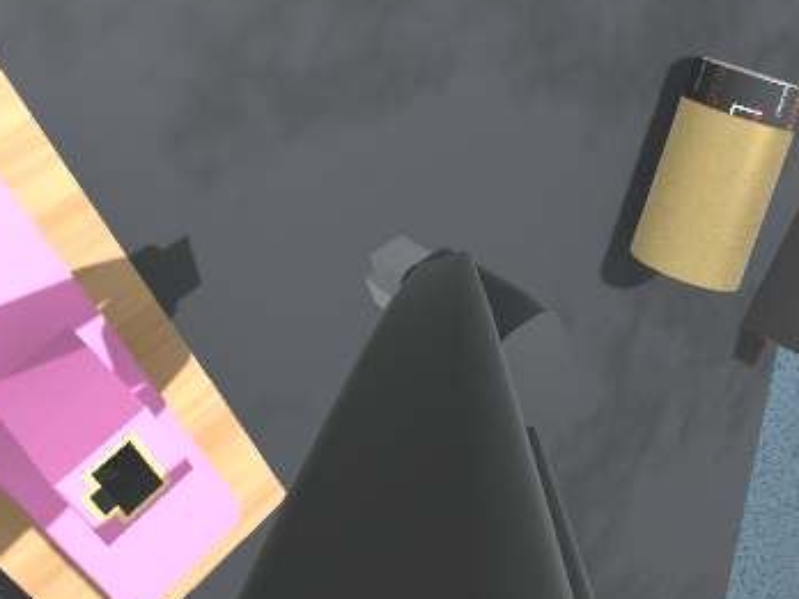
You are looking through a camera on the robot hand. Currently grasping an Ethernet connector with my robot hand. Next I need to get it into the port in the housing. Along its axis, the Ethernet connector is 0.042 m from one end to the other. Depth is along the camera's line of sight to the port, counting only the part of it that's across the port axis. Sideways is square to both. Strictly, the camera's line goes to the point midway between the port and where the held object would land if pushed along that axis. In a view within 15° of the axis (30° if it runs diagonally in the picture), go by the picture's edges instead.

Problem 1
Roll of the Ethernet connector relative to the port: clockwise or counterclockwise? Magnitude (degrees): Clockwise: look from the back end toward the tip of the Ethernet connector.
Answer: 7° clockwise
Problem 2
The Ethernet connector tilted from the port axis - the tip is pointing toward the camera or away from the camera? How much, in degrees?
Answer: 16° away
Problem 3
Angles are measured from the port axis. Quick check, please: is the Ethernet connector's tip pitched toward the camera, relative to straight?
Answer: No
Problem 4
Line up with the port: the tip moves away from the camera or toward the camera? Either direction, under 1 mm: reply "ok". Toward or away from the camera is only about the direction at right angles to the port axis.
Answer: toward
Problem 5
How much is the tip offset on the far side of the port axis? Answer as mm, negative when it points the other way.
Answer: 10
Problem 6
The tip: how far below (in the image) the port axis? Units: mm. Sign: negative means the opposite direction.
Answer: -50
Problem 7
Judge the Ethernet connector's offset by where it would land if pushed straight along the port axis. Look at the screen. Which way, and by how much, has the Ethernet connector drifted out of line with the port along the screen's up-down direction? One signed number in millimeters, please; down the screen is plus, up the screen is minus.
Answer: -50 mm
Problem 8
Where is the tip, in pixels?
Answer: (397, 272)
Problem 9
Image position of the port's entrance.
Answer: (128, 478)
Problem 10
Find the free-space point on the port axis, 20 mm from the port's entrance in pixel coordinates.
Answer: (196, 557)
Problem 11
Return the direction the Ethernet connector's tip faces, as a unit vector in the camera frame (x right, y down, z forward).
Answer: [-0.50, -0.18, 0.85]
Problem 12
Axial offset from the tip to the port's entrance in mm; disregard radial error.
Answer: 6 mm
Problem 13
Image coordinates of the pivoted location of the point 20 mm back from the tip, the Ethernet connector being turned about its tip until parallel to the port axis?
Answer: (480, 326)
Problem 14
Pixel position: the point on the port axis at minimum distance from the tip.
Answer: (148, 502)
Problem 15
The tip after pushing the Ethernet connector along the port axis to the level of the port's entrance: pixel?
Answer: (373, 257)
